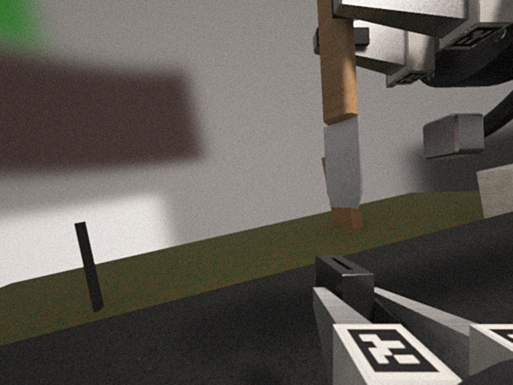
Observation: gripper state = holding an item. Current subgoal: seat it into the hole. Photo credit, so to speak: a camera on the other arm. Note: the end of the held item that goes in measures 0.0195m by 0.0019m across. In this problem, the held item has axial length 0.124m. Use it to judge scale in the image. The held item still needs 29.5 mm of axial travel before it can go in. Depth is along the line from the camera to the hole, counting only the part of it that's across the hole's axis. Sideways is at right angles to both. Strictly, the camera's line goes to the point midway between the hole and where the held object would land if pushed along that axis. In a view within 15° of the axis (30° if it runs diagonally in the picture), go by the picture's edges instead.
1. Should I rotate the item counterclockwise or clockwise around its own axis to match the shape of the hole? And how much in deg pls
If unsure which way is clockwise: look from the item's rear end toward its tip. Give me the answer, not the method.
Clockwise, 32 deg
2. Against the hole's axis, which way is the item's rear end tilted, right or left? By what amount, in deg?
Left, 2 deg
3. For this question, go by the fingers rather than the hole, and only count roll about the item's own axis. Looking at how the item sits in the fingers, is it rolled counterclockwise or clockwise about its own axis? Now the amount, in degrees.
Counterclockwise, 32 deg
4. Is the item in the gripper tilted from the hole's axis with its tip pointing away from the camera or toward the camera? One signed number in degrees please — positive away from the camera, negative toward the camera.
5
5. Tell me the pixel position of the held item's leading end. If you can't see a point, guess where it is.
[344, 207]
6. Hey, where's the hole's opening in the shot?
[340, 263]
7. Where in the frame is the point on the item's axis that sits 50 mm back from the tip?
[339, 112]
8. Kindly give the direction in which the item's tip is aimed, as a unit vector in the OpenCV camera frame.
[0.07, 1.00, 0.04]
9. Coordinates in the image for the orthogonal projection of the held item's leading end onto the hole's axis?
[339, 207]
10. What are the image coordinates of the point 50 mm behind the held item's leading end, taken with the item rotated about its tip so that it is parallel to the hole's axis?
[343, 114]
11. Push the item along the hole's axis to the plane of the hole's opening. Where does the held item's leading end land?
[345, 263]
